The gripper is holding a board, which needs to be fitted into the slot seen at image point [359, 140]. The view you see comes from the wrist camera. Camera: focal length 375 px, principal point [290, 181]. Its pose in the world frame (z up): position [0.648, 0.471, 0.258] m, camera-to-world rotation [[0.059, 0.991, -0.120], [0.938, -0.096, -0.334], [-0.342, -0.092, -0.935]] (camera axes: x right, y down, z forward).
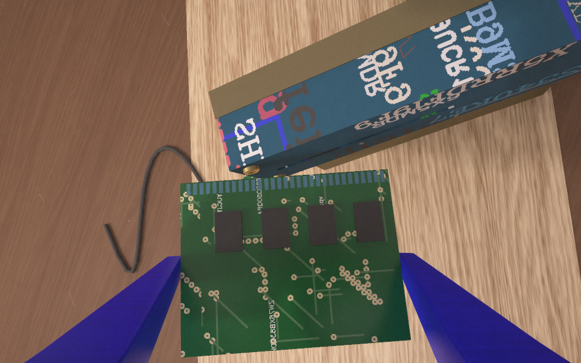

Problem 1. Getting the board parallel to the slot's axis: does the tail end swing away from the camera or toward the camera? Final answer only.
Away
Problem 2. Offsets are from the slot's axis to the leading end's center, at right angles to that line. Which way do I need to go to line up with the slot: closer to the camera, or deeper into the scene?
Deeper into the scene.
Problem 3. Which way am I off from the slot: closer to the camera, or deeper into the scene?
Closer to the camera.
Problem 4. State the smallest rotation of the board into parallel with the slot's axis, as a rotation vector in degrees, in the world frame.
[-1, 6, 10]
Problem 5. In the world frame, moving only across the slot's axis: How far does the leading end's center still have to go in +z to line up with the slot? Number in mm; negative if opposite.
-22.9
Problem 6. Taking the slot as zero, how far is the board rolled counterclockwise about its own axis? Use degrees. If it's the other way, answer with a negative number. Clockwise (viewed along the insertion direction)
-21.1
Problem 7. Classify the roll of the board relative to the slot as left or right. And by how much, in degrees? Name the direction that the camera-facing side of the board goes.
Right, 21.1°
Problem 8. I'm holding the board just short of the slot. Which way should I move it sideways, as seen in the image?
Right.
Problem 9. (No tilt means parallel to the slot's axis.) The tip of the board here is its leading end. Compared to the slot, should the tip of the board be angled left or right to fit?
Left.
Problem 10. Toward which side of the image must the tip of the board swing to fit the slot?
Left
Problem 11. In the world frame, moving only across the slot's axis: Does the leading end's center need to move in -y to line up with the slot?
No
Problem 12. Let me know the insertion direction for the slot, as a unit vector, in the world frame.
[-0.98, -0.22, 0.00]
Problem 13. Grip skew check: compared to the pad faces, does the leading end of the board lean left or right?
Left
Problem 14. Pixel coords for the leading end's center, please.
[284, 176]
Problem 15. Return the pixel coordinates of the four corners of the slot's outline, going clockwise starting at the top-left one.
[276, 169], [454, 104], [454, 107], [278, 170]
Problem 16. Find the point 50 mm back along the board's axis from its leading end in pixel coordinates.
[296, 348]
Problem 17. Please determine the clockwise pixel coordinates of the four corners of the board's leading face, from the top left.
[184, 183], [383, 169], [382, 170], [185, 184]
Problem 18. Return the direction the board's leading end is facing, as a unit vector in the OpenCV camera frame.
[-0.07, -0.97, 0.23]
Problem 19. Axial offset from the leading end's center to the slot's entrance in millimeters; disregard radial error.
8.5 mm
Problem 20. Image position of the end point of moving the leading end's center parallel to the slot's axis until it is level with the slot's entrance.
[277, 151]
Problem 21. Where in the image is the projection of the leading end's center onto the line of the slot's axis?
[366, 162]
